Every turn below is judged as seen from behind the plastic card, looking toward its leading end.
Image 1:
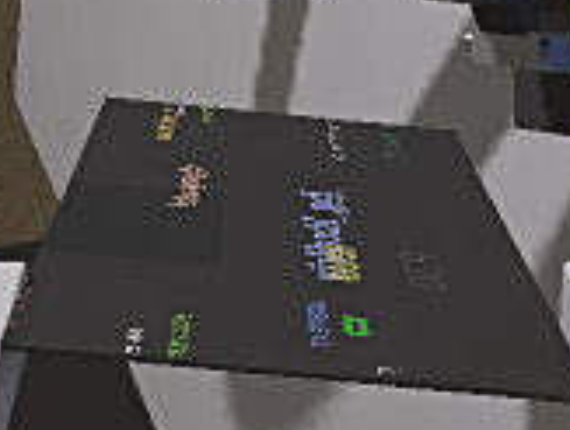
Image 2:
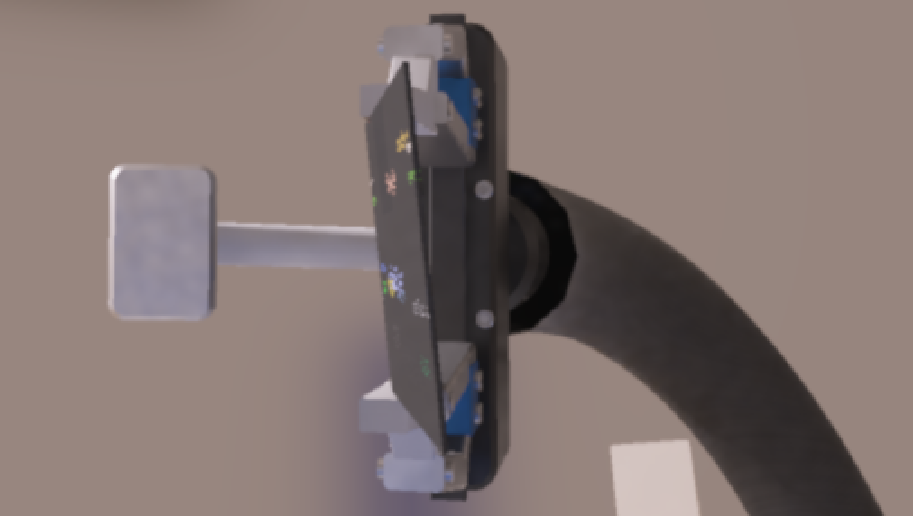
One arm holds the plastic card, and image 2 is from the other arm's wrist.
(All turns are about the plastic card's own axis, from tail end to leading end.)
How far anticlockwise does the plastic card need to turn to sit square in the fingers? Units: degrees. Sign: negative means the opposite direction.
6
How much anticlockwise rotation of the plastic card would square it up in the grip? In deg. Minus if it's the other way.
6
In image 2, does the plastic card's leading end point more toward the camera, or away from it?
toward
